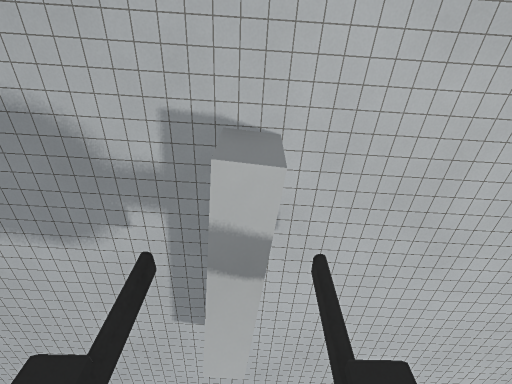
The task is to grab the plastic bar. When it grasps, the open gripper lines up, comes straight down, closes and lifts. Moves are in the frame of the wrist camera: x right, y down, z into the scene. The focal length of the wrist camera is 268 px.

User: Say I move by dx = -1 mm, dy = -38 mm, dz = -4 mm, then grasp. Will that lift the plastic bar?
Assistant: Yes.

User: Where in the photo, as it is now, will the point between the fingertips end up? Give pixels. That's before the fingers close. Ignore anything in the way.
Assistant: (229, 166)

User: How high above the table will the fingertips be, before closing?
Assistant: 6 mm

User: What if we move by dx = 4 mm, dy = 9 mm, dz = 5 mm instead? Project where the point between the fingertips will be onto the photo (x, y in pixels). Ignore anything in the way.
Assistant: (244, 280)

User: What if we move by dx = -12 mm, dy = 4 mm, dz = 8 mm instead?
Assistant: (206, 266)

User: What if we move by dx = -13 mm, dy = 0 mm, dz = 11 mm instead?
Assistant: (205, 256)

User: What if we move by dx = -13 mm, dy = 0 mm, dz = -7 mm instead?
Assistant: (196, 267)
